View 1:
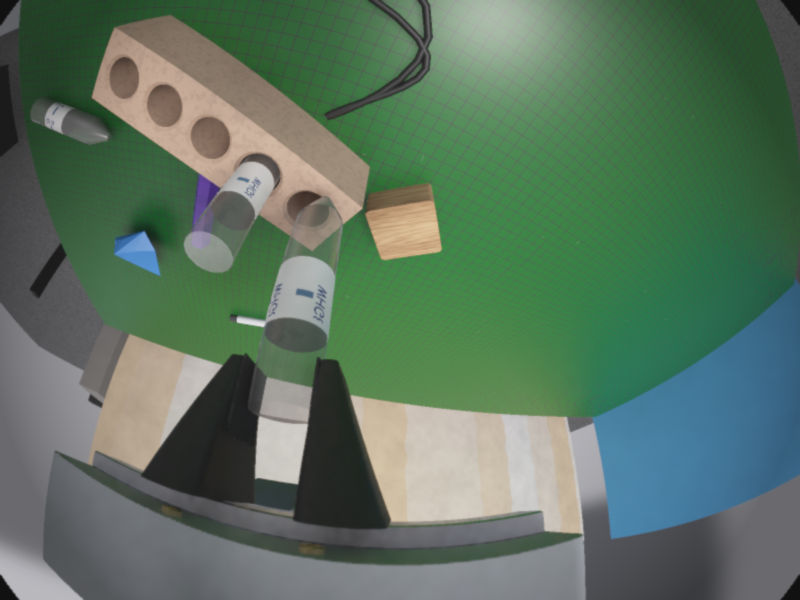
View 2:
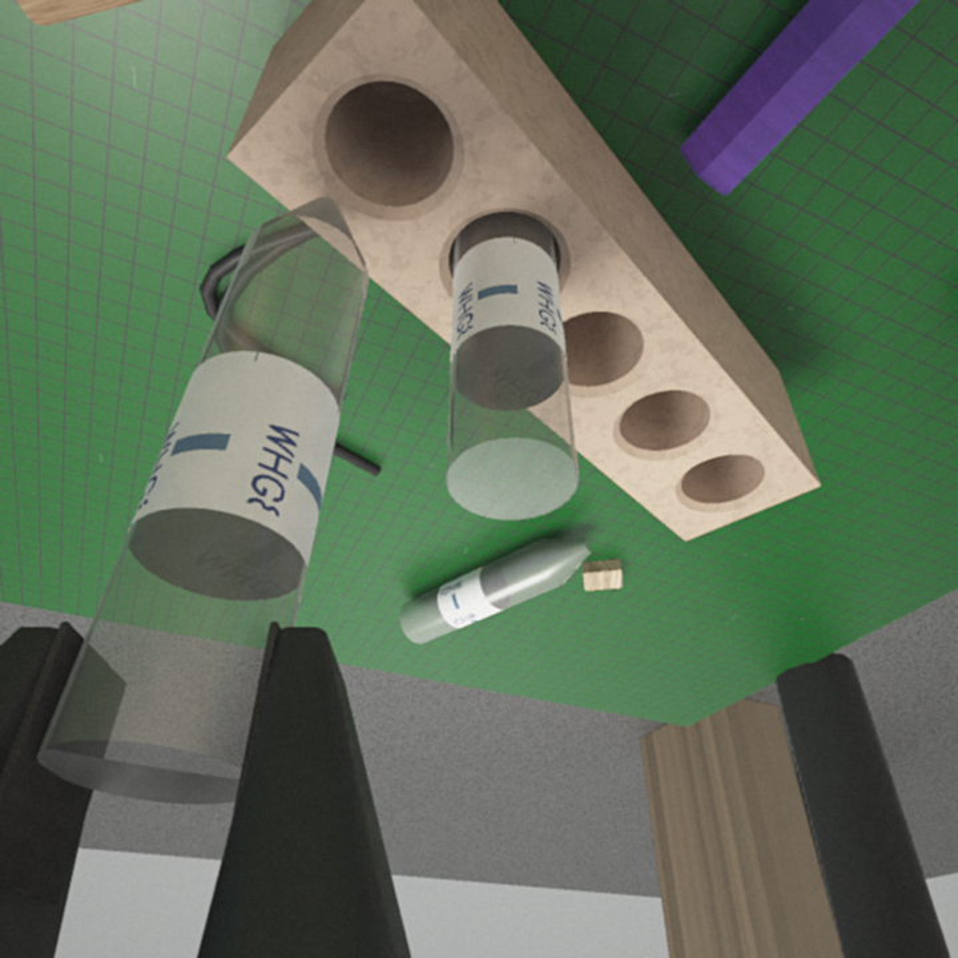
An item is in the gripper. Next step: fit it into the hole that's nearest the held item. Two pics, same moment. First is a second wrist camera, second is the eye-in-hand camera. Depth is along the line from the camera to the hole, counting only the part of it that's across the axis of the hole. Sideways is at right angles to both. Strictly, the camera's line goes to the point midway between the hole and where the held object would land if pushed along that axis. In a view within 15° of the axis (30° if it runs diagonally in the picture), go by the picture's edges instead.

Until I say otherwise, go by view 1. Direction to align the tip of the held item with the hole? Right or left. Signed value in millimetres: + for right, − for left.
-7.3

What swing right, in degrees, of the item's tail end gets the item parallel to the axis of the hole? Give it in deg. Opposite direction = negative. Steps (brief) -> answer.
Tip at x=325, y=200
50 mm back along its center line: x=308, y=271
If it were straight, that would be at x=303, y=271
The difference has a component of 4.6 px right
At about 2.54 px/mm, that's 4.6 / 2.54 = 1.8 mm
Its tail end leans asin(1.8 / 50) = 2° that way, so its tip points left
=> -2

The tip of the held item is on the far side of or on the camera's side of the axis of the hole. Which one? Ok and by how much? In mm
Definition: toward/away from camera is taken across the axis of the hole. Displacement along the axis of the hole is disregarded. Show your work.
View 1: tip at x=325, y=200, hole at x=307, y=211
View 2: tip at x=325, y=209, hole at x=389, y=153
Let g be the gap along the axis, d the offset away from view 1's camera, and s the offset to the right in view 1
s ≈ 7.3 mm
In view 1 it looks -8.7 mm out along the axis: 0.62 g + 0.79 d - 0.03 s = -8.7
In view 2 it looks 12.3 mm out along the axis: 0.47 g - 0.86 d - 0.2 s = 12.3
Solving: g = 4.0 mm, d = -13.8 mm
=> 13.8 mm to the camera's side

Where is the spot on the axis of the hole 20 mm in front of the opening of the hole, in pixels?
x=298, y=235

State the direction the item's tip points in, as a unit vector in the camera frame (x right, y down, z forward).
[-0.04, -0.78, 0.62]

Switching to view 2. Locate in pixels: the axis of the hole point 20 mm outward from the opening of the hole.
x=380, y=213

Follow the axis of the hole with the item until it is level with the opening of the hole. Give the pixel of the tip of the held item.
x=328, y=198

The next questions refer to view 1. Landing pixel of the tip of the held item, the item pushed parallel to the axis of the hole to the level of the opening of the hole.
x=327, y=196
